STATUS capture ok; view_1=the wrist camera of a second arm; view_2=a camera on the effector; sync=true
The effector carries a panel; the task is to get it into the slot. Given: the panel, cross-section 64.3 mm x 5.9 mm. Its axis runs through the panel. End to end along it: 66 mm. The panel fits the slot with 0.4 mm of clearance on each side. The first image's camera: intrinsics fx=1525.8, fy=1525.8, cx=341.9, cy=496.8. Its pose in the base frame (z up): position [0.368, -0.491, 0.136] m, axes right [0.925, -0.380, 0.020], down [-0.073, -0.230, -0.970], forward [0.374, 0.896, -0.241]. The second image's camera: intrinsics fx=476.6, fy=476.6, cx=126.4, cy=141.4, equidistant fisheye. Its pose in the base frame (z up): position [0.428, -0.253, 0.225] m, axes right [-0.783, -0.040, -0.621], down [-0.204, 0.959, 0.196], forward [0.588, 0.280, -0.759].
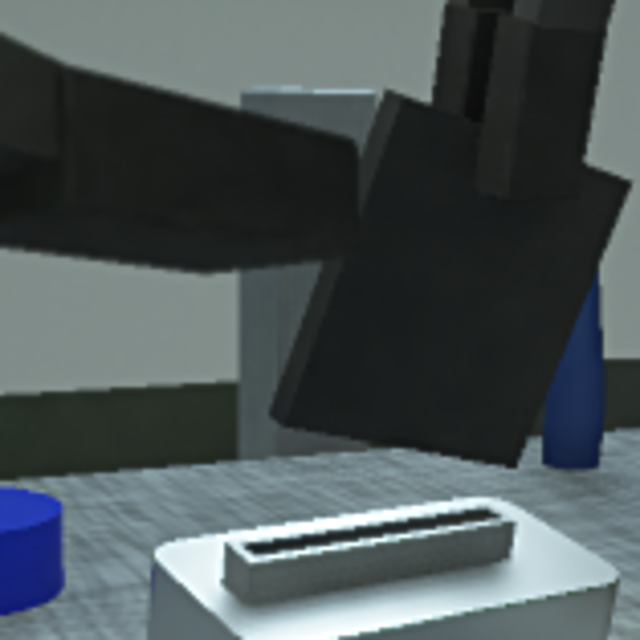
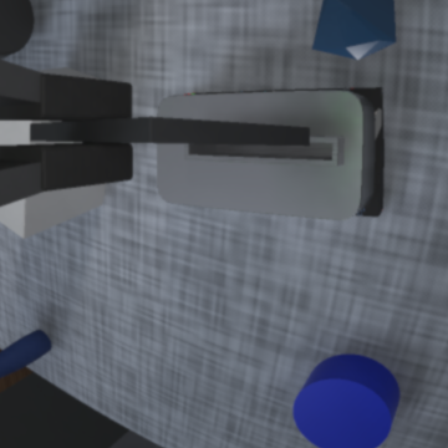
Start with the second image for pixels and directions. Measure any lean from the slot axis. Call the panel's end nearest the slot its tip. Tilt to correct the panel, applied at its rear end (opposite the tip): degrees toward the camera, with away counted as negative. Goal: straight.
14.6°
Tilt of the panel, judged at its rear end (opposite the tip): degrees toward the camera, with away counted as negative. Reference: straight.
-14.6°
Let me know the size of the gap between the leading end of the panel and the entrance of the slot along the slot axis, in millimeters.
22.3 mm
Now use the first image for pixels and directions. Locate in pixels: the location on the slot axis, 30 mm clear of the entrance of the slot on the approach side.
(395, 400)
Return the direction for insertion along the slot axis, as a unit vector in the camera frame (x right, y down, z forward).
[-0.12, 0.92, 0.38]
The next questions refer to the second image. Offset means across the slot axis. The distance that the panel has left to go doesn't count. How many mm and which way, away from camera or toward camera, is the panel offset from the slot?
2.0 mm toward the camera.
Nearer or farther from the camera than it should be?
nearer
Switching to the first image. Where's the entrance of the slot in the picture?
(377, 530)
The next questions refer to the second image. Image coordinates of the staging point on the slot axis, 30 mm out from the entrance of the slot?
(221, 152)
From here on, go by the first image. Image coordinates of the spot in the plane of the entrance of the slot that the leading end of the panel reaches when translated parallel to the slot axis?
(385, 541)
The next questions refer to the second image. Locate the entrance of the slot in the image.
(255, 149)
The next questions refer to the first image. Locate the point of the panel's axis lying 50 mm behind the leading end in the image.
(487, 215)
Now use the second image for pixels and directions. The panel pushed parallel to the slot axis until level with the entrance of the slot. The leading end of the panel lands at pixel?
(259, 135)
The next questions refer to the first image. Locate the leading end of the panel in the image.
(399, 444)
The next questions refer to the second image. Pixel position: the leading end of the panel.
(235, 136)
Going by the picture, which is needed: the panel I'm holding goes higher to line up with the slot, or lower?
lower
